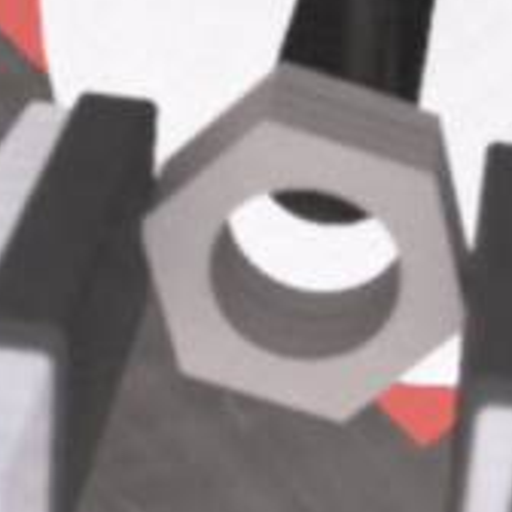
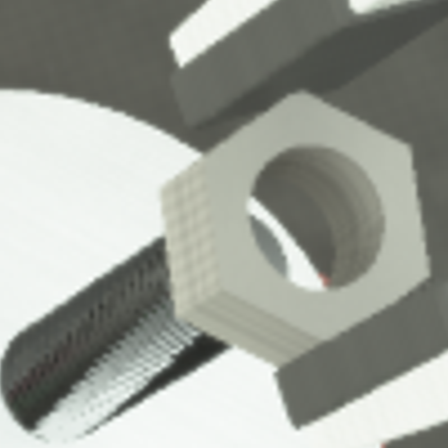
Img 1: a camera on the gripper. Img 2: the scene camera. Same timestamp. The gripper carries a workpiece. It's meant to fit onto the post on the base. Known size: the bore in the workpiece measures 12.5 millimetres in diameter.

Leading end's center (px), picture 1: (319, 208)
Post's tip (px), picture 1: (330, 157)
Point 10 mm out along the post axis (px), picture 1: (316, 216)
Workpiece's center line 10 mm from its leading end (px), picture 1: (305, 274)
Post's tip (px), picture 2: (230, 270)
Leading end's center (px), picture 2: (268, 246)
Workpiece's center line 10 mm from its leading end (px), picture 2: (316, 217)
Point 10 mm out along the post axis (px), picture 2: (275, 241)
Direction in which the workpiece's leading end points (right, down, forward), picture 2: [-0.45, 0.37, 0.81]
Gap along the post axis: 8.6 mm
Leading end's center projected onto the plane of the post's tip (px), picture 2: (229, 271)
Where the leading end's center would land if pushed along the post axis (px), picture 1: (331, 158)
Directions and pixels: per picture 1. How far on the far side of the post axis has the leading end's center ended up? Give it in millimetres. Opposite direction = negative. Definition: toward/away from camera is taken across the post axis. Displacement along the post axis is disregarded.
0.1
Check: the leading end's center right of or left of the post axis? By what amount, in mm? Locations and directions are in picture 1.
Right, 0.1 mm
